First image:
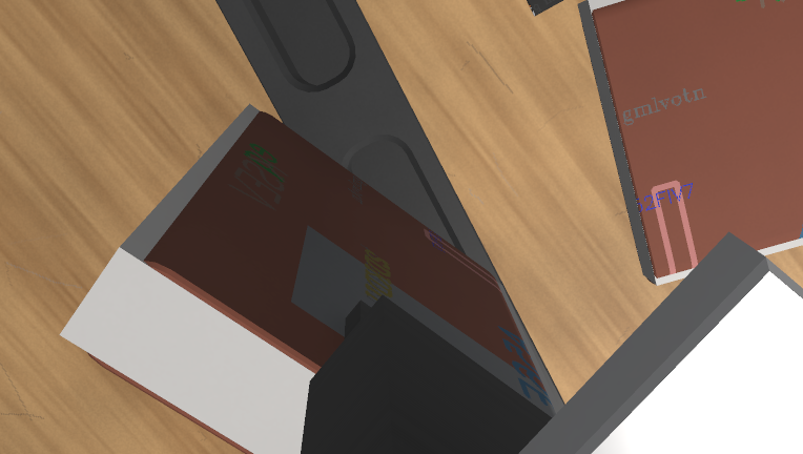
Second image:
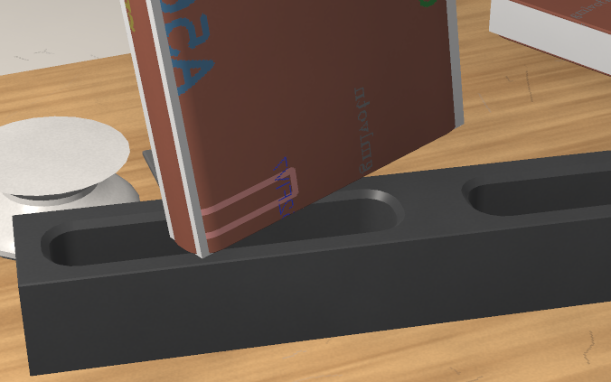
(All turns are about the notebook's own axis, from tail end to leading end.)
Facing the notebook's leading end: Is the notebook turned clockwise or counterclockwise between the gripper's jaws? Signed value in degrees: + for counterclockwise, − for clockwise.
-2

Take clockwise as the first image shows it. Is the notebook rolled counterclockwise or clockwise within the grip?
counterclockwise

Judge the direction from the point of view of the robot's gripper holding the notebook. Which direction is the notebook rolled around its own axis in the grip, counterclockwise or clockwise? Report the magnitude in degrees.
counterclockwise, 2 deg
